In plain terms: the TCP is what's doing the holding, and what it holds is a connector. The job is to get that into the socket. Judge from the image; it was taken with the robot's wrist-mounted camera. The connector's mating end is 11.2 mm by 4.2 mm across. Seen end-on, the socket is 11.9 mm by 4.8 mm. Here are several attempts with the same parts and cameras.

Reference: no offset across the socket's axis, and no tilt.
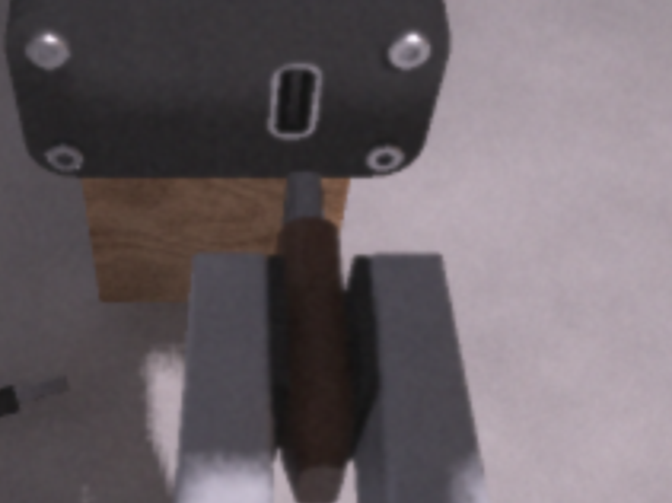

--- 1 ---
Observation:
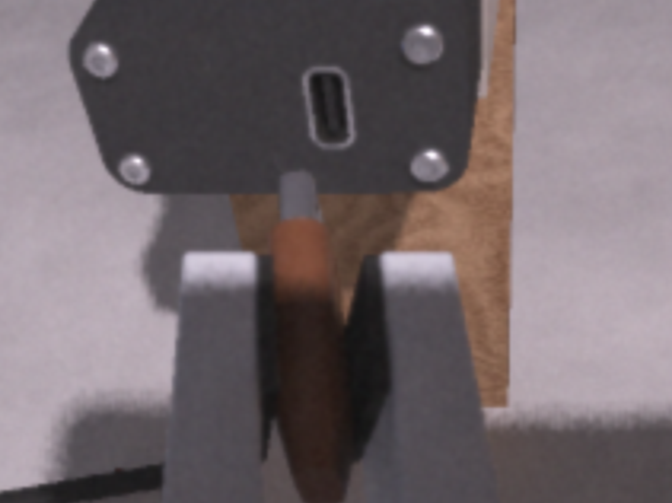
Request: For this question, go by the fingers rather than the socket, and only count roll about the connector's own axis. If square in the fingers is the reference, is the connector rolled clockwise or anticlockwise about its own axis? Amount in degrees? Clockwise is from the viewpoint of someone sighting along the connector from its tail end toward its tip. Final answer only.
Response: Anticlockwise, 14°
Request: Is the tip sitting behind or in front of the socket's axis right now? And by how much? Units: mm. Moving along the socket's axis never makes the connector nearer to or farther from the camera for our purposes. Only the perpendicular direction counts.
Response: In front, 2 mm
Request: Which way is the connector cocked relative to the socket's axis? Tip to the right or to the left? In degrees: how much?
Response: Left, 15°
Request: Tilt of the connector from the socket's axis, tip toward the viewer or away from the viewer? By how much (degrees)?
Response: Toward, 8°
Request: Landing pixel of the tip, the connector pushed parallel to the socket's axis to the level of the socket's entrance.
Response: [330, 98]
